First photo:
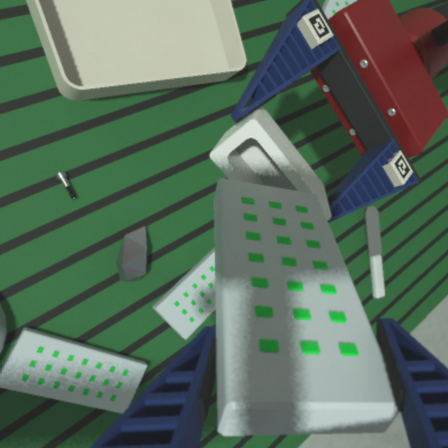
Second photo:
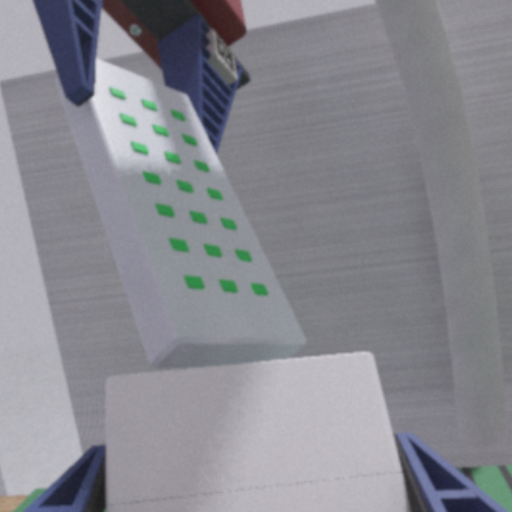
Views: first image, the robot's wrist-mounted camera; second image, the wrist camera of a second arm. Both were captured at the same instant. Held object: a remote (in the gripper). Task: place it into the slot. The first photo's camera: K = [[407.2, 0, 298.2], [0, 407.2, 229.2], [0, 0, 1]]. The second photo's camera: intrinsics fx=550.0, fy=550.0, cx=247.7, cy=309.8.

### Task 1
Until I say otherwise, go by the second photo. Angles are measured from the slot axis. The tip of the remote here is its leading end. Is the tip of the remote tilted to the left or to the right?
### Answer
The tip is tilted to the right.
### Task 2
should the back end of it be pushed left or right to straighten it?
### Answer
right
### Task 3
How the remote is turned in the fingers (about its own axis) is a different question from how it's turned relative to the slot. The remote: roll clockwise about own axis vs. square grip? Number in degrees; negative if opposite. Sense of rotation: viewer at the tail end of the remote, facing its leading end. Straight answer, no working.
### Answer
19
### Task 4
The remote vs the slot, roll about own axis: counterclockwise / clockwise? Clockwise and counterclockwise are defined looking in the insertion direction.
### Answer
Counterclockwise
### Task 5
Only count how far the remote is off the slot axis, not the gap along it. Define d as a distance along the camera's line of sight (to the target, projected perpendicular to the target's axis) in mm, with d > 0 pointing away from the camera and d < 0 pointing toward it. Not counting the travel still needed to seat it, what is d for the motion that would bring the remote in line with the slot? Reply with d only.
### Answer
-3.0
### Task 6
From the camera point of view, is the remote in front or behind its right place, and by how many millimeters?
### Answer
Behind, 3.0 mm
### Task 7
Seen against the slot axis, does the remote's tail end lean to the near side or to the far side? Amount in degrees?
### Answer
Near side, 1°
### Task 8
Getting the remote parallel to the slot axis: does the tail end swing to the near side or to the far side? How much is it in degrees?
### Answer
Far side, 1°
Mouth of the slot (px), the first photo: (272, 187)
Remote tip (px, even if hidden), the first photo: (266, 197)
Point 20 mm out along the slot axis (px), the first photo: (270, 202)
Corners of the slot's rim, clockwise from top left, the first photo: (224, 157), (252, 134), (318, 215), (290, 234)
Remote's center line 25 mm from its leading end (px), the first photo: (273, 229)
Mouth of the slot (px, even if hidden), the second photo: (240, 385)
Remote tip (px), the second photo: (236, 355)
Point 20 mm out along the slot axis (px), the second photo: (232, 313)
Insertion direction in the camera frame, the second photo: [0.12, 0.87, -0.48]
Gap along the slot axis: 9.4 mm
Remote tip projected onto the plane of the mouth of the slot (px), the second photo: (240, 389)
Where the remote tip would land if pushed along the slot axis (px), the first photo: (267, 190)
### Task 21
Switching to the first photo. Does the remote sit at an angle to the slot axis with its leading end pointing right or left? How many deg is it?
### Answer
Left, 10°
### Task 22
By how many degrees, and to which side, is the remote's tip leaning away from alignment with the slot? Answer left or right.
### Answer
10 degrees, left
